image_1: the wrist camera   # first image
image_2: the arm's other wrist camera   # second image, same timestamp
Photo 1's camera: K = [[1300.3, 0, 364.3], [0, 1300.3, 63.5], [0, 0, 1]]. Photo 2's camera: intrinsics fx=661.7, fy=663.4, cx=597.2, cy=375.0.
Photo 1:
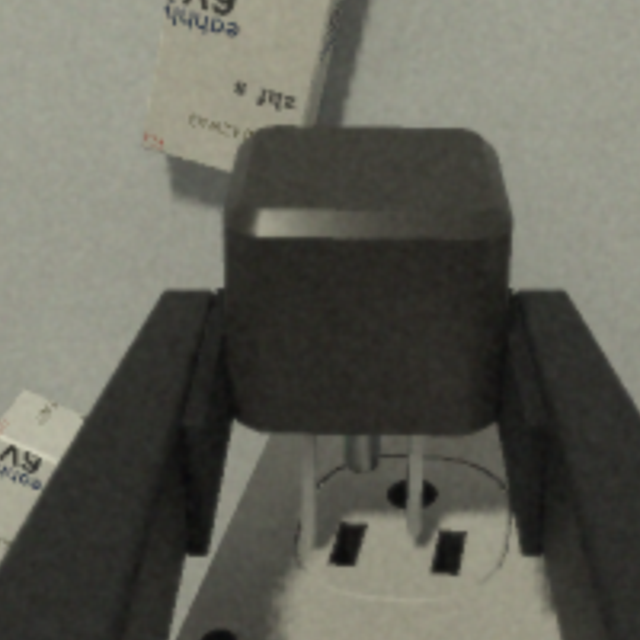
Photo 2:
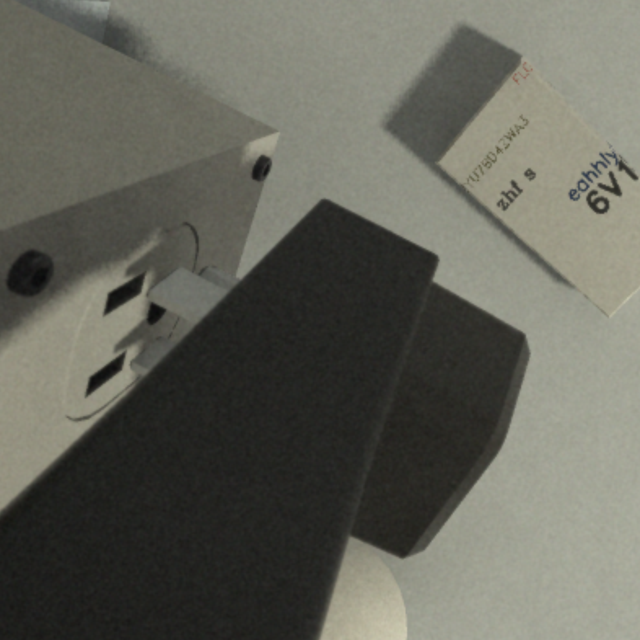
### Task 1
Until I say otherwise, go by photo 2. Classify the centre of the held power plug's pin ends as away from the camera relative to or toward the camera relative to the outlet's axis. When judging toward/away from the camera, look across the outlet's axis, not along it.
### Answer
toward
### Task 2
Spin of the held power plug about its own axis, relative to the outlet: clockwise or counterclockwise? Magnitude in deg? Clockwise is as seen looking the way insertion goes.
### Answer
counterclockwise, 11°
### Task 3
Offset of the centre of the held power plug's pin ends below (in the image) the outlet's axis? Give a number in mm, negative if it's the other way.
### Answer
-4.6
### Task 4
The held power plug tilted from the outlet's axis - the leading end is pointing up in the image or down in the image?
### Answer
up
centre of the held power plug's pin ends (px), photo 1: [361, 493]
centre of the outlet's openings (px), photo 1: [404, 522]
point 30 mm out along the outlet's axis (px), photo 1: [393, 311]
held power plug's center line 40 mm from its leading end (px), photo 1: [367, 211]
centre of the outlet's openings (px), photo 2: [137, 319]
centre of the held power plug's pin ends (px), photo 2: [175, 297]
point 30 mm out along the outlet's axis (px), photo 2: [351, 404]
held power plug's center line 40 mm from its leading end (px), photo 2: [442, 432]
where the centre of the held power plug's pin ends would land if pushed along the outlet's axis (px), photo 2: [146, 285]
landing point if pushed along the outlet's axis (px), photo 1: [363, 519]
